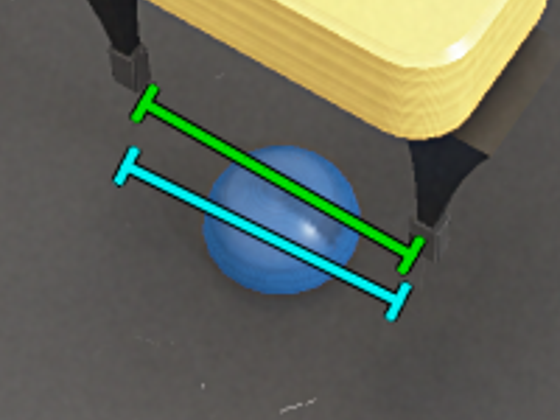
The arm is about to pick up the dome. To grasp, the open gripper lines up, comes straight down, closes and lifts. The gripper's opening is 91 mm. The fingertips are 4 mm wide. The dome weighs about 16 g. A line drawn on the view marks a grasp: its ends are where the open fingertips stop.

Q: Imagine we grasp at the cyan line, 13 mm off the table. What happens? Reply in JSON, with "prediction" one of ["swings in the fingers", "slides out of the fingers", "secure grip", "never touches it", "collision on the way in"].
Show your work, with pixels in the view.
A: Open fingertips: [126, 165] and [398, 301]
Way in: clear.
The fingers overlap it by 8 mm from their tips.
They meet a corner or a slope.
That's too steep for friction to hold.
Answer: {"prediction": "slides out of the fingers"}
